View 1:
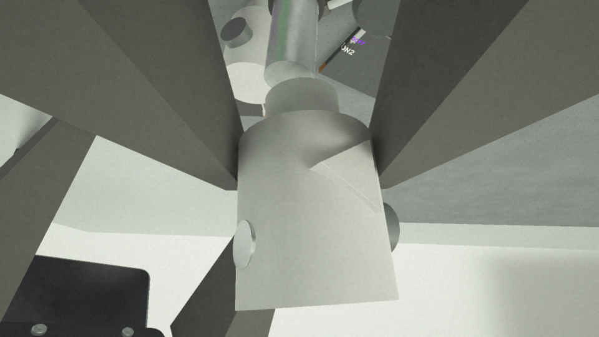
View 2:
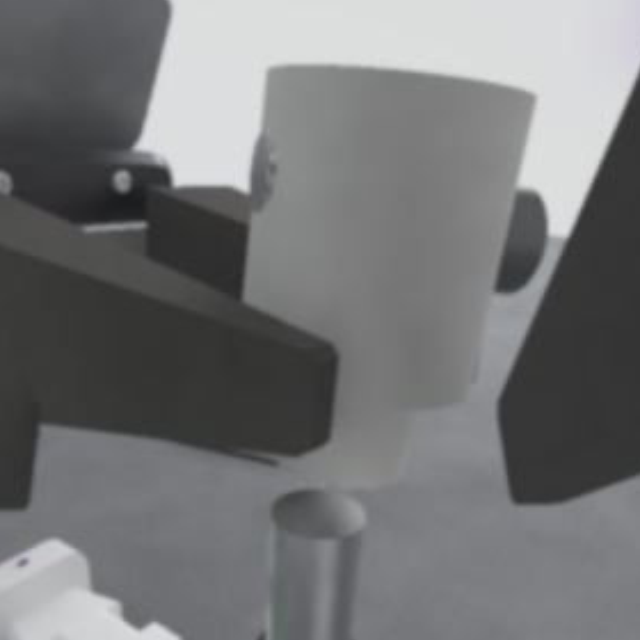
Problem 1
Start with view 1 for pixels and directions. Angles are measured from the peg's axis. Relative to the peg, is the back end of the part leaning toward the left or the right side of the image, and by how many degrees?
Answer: Toward the right side, 7 degrees
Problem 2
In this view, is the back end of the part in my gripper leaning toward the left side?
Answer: No
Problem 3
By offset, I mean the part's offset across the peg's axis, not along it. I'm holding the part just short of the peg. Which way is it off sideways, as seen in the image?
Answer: Right.
